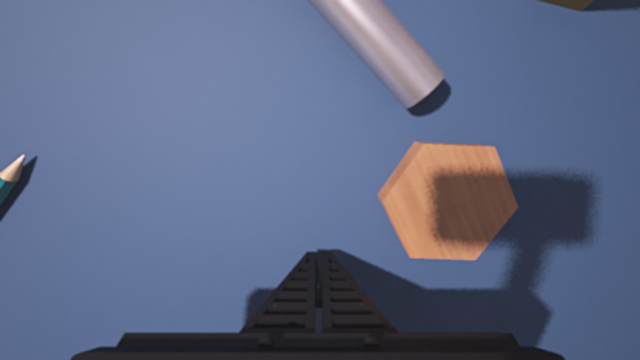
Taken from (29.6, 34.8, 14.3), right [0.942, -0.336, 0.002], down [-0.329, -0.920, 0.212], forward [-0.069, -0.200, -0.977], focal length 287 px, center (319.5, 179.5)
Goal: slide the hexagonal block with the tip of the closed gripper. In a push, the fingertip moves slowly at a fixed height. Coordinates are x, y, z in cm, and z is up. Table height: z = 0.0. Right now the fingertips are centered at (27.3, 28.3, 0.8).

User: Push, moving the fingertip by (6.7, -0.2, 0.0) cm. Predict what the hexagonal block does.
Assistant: It slides, and turns counterclockwise by about 25° (seen from above).

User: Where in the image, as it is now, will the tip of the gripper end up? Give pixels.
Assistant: (448, 218)
